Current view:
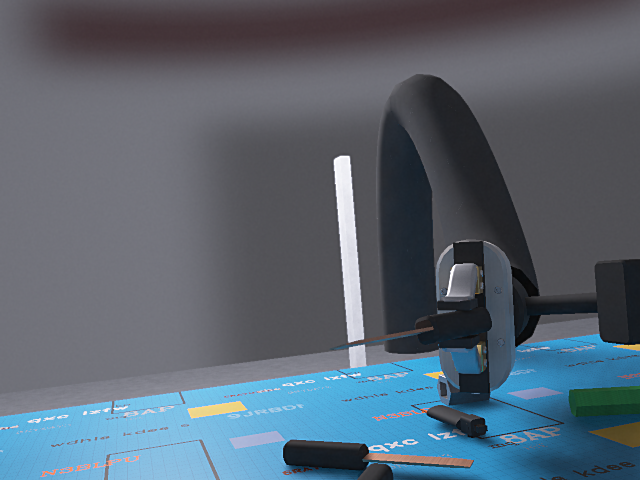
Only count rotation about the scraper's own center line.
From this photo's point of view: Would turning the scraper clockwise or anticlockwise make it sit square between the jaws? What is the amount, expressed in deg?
15 degrees clockwise
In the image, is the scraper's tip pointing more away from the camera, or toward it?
toward
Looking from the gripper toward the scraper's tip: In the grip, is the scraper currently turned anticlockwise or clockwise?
clockwise
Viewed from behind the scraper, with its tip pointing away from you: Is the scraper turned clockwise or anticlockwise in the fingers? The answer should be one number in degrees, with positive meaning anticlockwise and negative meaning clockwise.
-15
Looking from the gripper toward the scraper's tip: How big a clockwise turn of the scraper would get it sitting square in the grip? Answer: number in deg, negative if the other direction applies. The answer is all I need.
-15
